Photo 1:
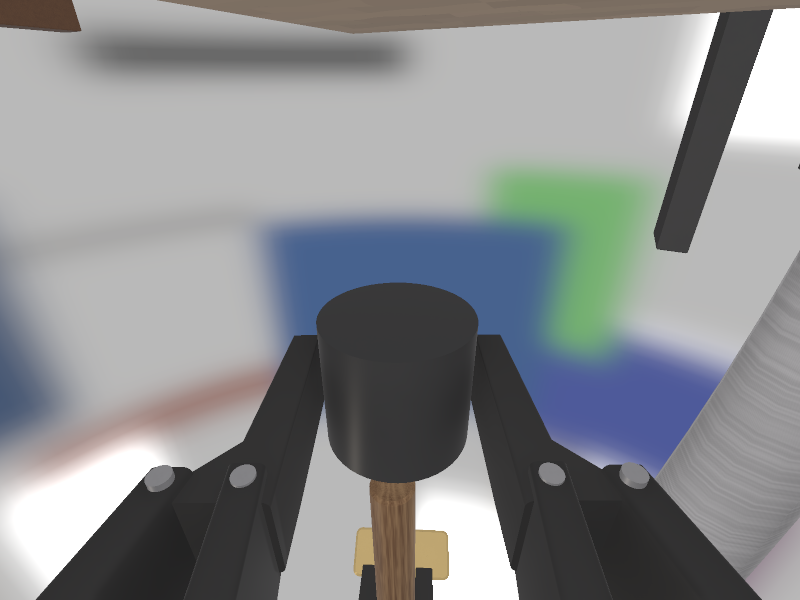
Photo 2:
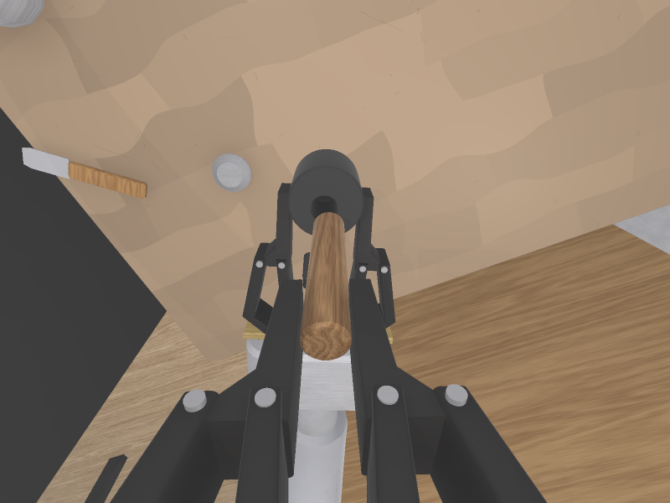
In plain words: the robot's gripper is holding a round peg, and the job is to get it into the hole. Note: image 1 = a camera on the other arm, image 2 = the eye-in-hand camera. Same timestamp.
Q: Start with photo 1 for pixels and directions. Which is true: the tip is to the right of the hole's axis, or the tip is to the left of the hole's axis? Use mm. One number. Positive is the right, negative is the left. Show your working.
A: Tip at (392, 483), hole at (400, 433)
Gap along the axis ≈ 23.6 mm
Pushed straight in, it lands at (391, 433)
Its miss has a component of 8.5 px to the left
Scale that way ≈ 3.08 px/mm
Offset = 8.5 / 3.08 = 2.8 mm
Answer: -2.8
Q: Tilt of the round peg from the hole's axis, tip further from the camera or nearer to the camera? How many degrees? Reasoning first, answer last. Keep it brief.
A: Tip at (392, 483)
50 mm back along its center line: (394, 567)
If it were straight, that would be at (393, 567)
The difference has a component of 0.1 px further from the camera
At about 2.56 px/mm, that's 0.1 / 2.56 = 0.0 mm
Its rear end leans asin(0.0 / 50) = 0° that way
Answer: 0 degrees
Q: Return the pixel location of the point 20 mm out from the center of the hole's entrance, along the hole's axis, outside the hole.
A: (400, 476)
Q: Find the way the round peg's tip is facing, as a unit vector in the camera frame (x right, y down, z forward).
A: [-0.01, -0.89, -0.45]
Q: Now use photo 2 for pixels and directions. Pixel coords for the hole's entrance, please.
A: (324, 208)
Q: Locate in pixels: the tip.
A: (328, 225)
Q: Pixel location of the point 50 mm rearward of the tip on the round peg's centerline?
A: (327, 277)
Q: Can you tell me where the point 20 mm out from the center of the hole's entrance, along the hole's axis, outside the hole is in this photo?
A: (323, 222)
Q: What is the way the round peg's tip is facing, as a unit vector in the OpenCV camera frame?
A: [0.00, -0.49, 0.87]
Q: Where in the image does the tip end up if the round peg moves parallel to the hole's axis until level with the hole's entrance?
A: (328, 208)
